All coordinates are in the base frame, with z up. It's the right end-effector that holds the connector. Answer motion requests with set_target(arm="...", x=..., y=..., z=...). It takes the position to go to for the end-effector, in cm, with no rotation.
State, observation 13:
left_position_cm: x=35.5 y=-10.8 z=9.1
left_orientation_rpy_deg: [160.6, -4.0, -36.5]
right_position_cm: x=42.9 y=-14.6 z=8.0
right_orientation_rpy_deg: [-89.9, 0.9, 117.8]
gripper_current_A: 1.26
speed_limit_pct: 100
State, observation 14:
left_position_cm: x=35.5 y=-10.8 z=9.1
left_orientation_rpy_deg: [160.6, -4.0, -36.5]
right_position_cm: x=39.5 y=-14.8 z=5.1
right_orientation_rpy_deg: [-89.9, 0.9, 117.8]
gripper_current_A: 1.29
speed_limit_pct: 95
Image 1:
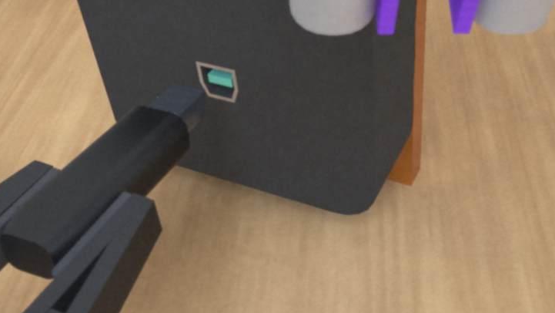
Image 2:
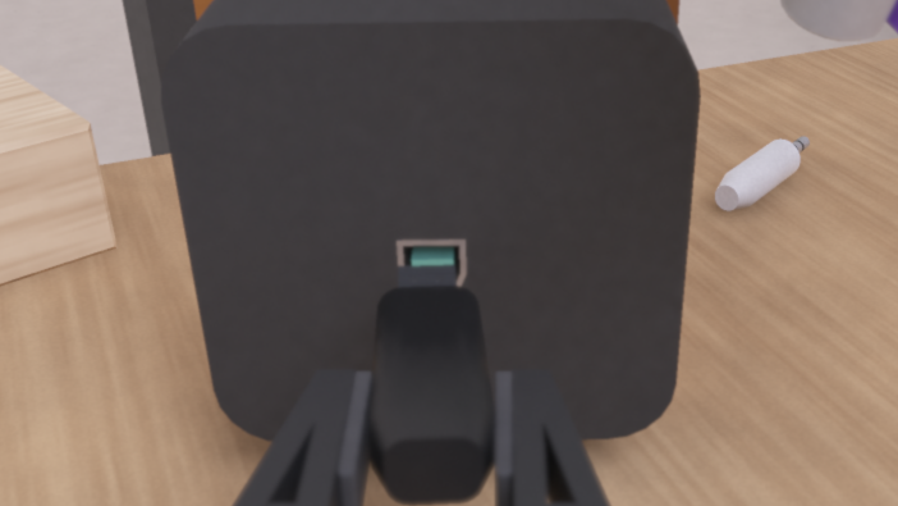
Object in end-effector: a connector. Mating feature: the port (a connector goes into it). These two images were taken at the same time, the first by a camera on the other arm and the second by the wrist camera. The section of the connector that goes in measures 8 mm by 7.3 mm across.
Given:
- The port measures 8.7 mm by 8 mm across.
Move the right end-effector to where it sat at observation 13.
set_target(arm="right", x=42.9, y=-14.6, z=8.0)
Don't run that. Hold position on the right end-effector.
set_target(arm="right", x=39.5, y=-14.8, z=5.1)
